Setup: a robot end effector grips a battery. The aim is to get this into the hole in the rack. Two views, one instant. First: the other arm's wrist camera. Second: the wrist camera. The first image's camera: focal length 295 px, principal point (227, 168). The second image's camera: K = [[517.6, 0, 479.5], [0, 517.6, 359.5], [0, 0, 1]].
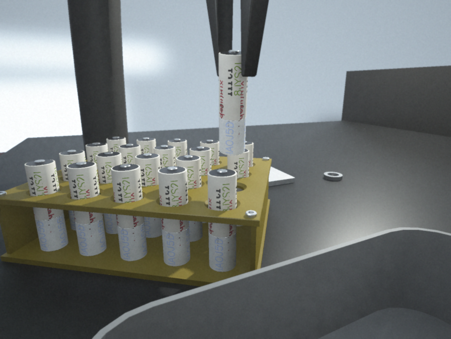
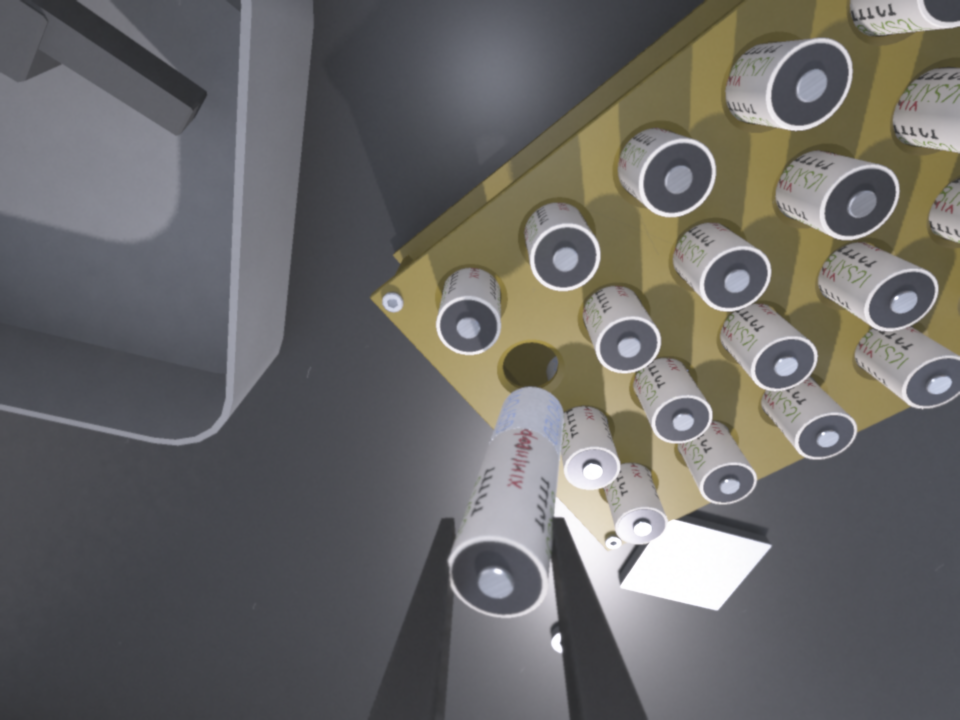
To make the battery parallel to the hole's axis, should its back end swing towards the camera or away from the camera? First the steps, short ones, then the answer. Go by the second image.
Leading end at (532, 415)
50 mm back along its center line: (508, 525)
If it were straight, that would be at (547, 553)
The difference has a component of 27.3 px towards the camera
At about 3.45 px/mm, that's 27.3 / 3.45 = 7.9 mm
Its back end leans asin(7.9 / 50) = 9° that way, so its leading end points away from the camera
=> away
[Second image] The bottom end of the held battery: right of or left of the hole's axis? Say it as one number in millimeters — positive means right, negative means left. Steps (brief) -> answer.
Leading end at (532, 415), hole at (530, 369)
Gap along the axis ≈ 27.9 mm
Pushed straight in, it lands at (526, 367)
Its miss has a component of 3.8 px left
Scale that way ≈ 2.95 px/mm
Offset = 3.8 / 2.95 = 1.3 mm
=> -1.3
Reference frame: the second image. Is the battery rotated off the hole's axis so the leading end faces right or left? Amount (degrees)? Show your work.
Leading end at (532, 415)
50 mm back along its center line: (508, 525)
If it were straight, that would be at (547, 553)
The difference has a component of 35.6 px left
At about 4.85 px/mm, that's 35.6 / 4.85 = 7.3 mm
Its back end leans asin(7.3 / 50) = 8° that way, so its leading end points right
=> right, 8°
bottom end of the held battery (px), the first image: (231, 150)
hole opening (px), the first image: (231, 186)
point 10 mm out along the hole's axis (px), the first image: (231, 173)
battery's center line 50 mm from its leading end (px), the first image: (233, 78)
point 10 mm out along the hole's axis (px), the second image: (532, 385)
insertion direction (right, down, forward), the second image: [0.02, -0.48, 0.88]
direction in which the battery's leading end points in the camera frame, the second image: [0.19, -0.35, 0.92]
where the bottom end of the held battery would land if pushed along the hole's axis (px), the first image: (231, 187)
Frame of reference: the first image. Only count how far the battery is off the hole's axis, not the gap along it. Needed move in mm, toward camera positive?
-1.5 mm
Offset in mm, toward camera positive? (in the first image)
1.5 mm
